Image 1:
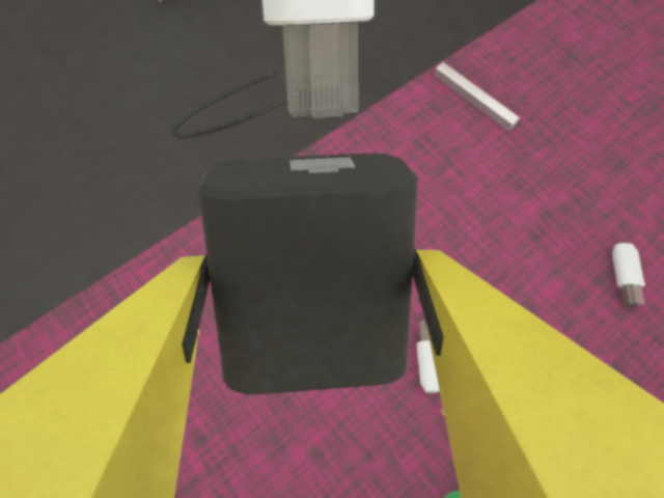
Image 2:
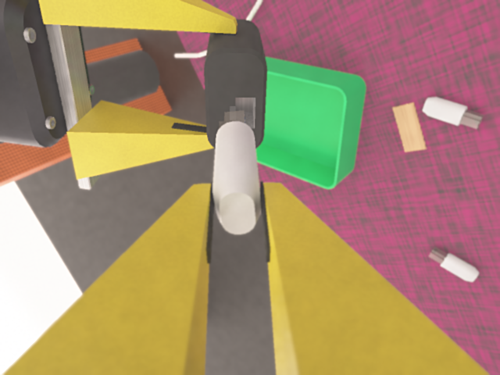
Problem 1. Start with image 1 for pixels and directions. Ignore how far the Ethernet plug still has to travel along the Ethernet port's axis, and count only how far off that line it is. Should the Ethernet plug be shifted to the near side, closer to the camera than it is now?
No
